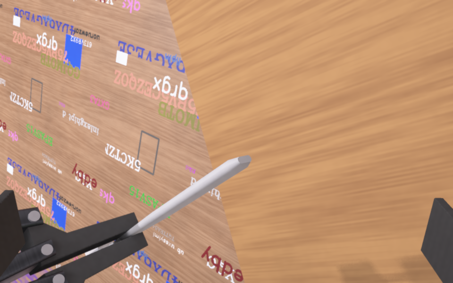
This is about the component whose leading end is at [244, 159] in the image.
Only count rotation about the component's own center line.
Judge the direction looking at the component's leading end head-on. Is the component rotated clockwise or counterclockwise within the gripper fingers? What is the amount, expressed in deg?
Clockwise, 6°
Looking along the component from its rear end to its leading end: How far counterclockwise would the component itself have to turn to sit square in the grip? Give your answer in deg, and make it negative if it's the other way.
-6
